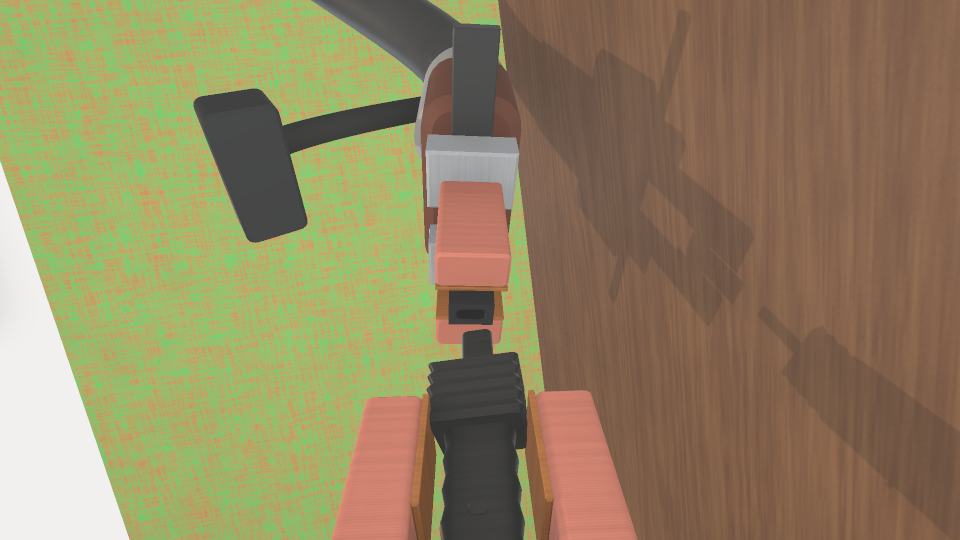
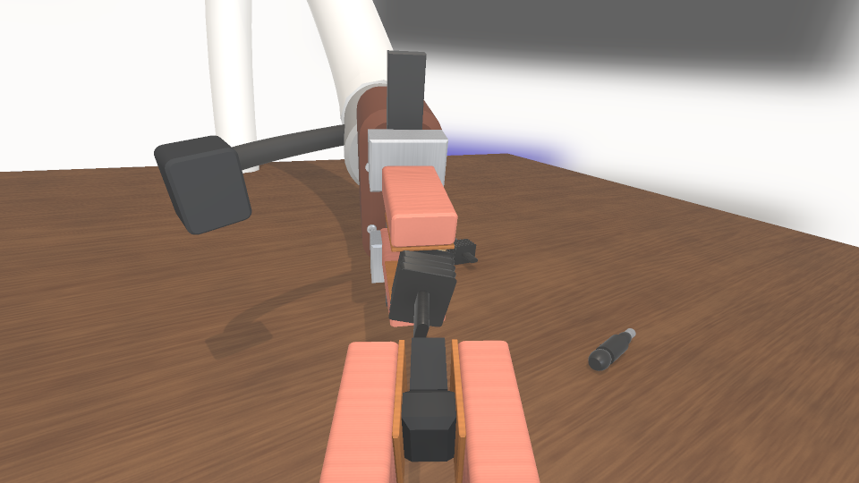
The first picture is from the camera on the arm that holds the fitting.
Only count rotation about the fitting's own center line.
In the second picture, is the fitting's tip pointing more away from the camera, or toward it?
toward

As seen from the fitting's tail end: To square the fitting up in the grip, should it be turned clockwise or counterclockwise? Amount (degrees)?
clockwise, 9°

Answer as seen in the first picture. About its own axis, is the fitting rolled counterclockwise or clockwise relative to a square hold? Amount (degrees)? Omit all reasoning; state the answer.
counterclockwise, 9°

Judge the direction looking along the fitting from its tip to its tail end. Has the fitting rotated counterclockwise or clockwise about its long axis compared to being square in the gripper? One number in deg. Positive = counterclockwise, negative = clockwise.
-9
